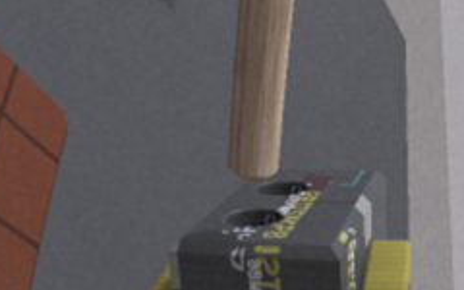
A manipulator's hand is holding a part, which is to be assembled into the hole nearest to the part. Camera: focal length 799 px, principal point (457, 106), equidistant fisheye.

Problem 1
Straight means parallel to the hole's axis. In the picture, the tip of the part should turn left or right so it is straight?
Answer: right
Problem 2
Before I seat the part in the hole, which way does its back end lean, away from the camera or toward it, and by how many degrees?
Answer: Toward the camera, by 10.3 degrees.
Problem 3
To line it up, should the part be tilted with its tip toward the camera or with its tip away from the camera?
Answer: Tilt it 10.3° with its tip toward the camera.
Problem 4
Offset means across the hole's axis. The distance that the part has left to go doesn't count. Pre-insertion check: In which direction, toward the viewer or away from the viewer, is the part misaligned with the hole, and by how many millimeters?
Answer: Toward the viewer, 8 mm
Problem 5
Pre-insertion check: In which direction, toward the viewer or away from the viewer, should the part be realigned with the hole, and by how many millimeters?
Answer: Away from the viewer, 8 mm
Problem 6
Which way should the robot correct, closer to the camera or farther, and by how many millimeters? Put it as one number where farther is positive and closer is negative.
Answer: +8 mm
